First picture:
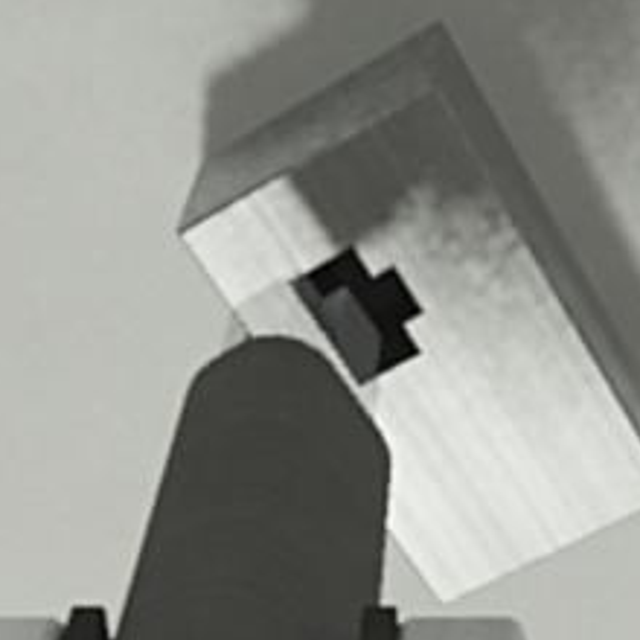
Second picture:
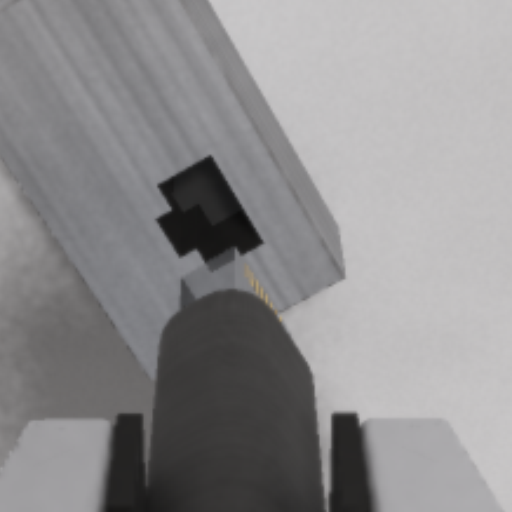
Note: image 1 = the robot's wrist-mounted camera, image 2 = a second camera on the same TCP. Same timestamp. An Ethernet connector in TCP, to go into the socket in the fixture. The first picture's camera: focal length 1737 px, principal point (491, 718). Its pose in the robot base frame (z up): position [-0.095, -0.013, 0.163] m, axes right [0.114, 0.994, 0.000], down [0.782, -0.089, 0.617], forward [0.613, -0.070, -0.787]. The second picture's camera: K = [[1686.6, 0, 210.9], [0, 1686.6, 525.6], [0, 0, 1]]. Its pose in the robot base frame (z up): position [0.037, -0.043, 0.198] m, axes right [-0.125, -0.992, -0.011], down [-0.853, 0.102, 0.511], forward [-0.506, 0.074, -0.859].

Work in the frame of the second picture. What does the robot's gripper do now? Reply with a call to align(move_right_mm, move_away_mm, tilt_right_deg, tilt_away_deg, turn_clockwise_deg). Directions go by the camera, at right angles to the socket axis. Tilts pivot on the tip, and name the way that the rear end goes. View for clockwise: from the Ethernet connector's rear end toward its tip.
align(-3.0, -4.6, 0, 0, 2)
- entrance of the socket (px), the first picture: (356, 318)
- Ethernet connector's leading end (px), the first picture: (307, 343)
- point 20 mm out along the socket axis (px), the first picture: (341, 425)
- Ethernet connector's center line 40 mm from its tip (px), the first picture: (255, 623)
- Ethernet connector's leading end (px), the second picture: (236, 304)
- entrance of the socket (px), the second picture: (211, 214)
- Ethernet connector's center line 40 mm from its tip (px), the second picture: (237, 489)
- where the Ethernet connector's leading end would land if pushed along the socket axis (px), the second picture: (236, 253)
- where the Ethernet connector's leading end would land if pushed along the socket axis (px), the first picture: (321, 269)
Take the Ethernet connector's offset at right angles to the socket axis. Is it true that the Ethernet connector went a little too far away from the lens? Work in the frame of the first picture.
No
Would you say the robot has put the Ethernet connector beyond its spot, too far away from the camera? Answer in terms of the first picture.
No
